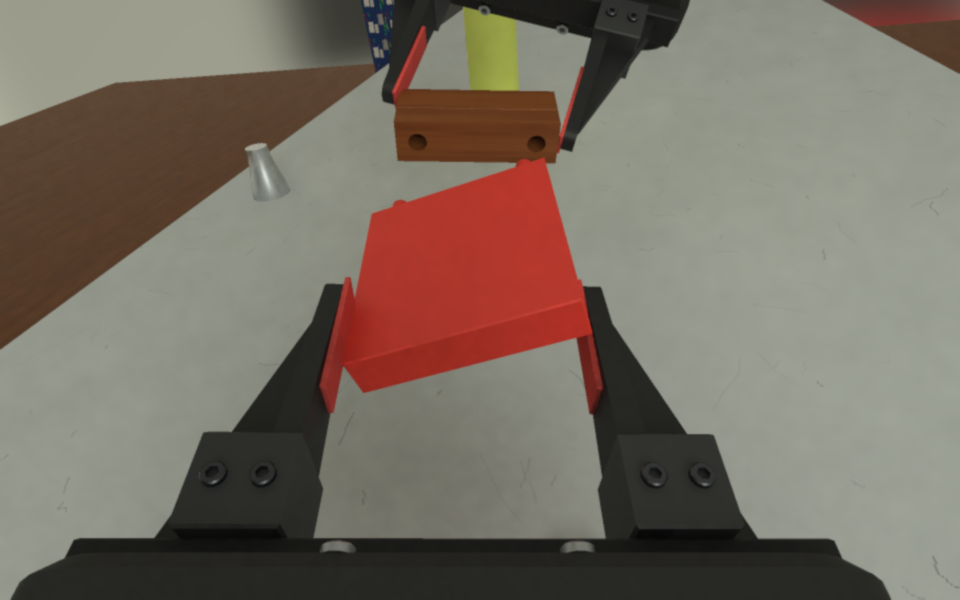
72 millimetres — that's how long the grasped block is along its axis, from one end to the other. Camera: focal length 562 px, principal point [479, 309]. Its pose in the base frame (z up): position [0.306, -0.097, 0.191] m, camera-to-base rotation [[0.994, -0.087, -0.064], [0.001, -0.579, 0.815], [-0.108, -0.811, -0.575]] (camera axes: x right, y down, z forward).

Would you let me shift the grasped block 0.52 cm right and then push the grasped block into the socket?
Not yet. Tilt the grasped block's back end 6.0° to the far side, pivoting on its tip. Turn it 19.7° clockwise, as seen from its back end. Then make that move, and push it straight in.

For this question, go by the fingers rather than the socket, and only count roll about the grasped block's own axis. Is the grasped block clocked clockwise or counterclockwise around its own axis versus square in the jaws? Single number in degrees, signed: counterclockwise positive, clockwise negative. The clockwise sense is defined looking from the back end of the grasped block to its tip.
19.8

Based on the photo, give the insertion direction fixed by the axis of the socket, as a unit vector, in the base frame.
[0.01, 0.98, 0.21]

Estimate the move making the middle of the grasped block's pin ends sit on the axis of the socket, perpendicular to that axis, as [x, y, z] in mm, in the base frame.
[5.1, 0.0, -0.4]
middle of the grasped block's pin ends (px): [461, 186]
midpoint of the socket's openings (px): [477, 143]
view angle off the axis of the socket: 30.8°
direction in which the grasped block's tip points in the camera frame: [-0.04, -0.66, 0.75]
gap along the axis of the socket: 2.54 cm
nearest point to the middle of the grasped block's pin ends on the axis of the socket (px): [477, 186]
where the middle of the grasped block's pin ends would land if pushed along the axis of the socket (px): [462, 143]
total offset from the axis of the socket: 0.52 cm
